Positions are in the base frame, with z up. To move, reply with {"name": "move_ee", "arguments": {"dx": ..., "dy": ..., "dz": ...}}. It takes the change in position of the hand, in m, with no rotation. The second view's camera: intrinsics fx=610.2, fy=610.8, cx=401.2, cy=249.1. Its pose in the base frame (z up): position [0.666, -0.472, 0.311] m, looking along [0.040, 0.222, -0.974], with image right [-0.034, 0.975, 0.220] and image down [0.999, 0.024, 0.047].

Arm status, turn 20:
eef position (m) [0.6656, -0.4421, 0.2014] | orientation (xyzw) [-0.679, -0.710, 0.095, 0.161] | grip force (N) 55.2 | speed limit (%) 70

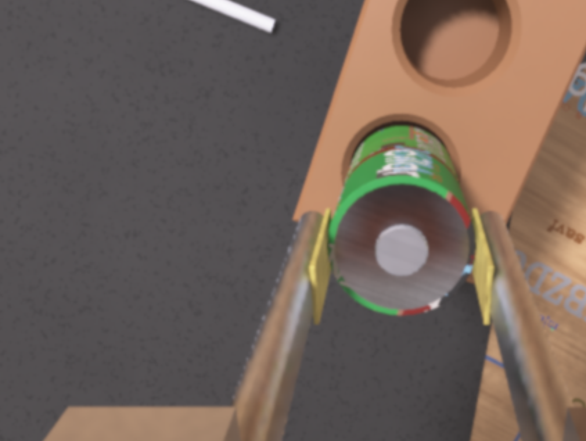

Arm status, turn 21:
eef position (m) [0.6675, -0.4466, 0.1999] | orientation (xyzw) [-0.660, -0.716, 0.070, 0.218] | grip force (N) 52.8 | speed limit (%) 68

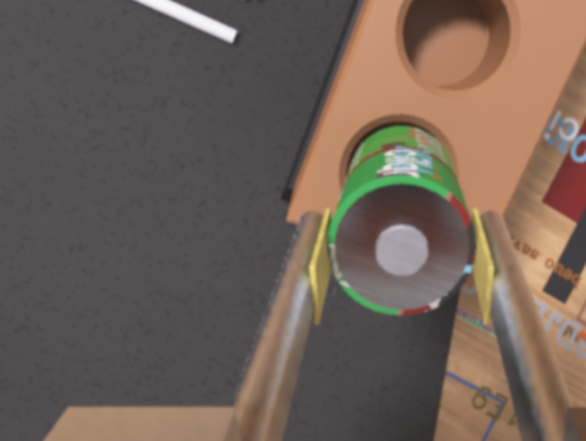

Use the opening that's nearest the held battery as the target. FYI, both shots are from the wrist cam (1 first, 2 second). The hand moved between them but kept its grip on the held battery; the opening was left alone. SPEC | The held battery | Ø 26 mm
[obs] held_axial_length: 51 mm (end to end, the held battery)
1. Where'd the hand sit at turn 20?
[0.6656, -0.4421, 0.2014]
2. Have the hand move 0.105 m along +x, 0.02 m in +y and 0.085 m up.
{"name": "move_ee", "arguments": {"dx": 0.1050, "dy": 0.0200, "dz": 0.0850}}
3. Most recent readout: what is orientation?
[-0.660, -0.716, 0.070, 0.218]
